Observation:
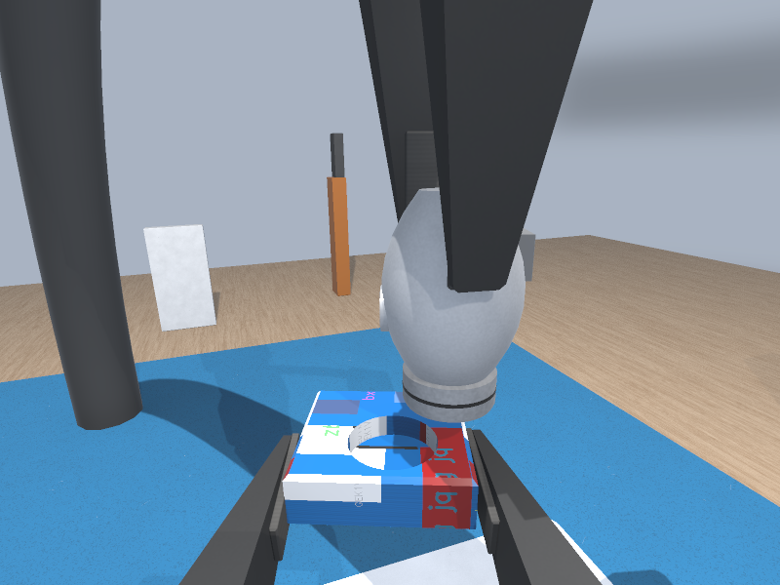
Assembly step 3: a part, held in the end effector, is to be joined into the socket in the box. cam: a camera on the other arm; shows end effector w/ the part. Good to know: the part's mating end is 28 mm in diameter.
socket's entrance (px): (392, 440)
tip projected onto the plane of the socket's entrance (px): (446, 437)
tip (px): (448, 398)
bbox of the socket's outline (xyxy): [347, 415, 437, 469]
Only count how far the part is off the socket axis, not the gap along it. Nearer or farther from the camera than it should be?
farther
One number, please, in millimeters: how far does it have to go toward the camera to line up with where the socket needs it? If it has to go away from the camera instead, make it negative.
+2.7 mm
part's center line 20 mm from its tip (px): (450, 338)
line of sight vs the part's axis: 61 deg
